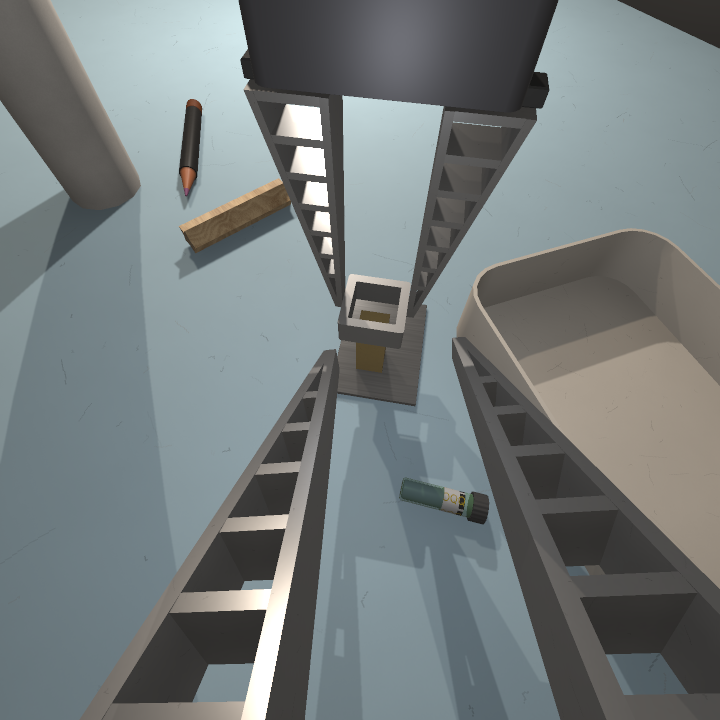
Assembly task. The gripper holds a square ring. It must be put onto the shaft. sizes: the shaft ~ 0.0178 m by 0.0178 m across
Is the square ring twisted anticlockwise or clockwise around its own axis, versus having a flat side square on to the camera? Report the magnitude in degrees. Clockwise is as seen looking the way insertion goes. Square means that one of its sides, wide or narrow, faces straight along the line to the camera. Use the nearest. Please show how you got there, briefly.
Across its lower end, its midline runs from (344, 314) to (404, 323)
Square to the camera, that would run from (343, 317) to (404, 321)
So it's rolled about 6° clockwise
Final answer: clockwise, 6°

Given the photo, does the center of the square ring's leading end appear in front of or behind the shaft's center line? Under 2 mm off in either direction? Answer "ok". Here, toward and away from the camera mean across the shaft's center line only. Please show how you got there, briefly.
Lower end at (374, 319), shaft at (373, 323)
Gap along the axis ≈ 0.3 mm
Pushed straight on, it lands at (374, 319)
Its miss has a component of 4.2 px away from the viewer
Scale that way ≈ 1.36 px/mm
Offset = 4.2 / 1.36 = 3.1 mm
Final answer: behind

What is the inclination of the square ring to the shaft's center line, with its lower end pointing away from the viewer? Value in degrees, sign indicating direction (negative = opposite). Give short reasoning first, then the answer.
If it were straight, the square ring would be seen about 36° from end-on
It's seen about 36° from end-on
Its rear end leans 36 - 36 = 0°
Final answer: 0

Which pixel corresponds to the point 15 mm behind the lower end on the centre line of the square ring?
(375, 303)

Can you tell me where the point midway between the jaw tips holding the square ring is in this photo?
(375, 306)

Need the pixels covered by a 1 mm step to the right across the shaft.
1.7

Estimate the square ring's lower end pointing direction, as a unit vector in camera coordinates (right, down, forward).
[-0.01, 0.50, 0.87]

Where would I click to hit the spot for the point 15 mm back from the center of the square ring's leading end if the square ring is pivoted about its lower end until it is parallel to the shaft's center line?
(375, 303)
